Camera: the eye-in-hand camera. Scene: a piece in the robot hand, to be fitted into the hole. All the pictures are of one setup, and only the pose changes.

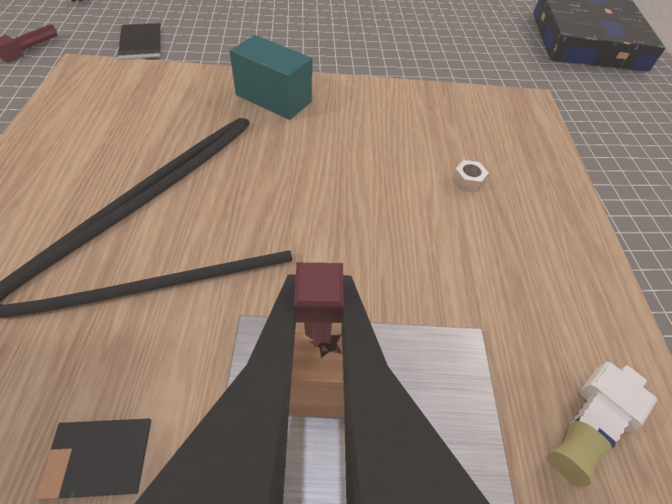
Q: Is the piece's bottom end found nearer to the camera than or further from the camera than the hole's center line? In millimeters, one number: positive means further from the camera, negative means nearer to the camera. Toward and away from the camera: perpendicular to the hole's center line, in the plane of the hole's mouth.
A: 0
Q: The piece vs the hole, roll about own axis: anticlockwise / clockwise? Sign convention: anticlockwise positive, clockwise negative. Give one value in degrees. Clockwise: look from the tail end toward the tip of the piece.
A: +2
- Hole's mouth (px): (327, 342)

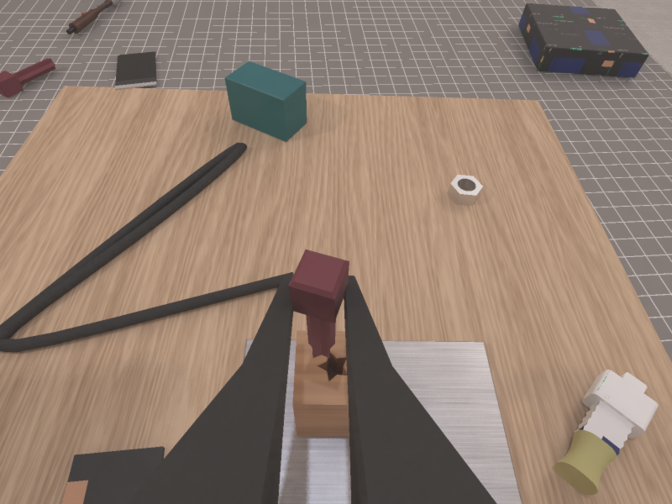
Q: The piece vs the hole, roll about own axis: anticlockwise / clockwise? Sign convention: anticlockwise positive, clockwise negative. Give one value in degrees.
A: -18
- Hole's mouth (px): (334, 365)

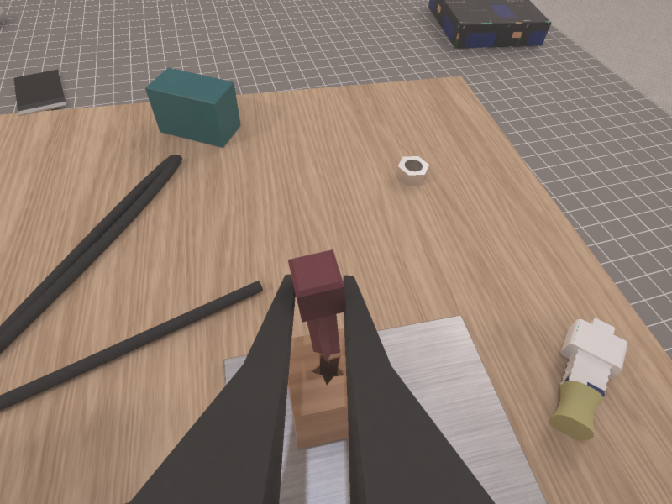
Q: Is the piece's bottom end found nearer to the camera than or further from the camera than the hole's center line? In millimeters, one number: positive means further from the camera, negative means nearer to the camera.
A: +3
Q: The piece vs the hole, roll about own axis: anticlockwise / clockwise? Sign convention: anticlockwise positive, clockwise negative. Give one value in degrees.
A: +1
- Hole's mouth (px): (328, 368)
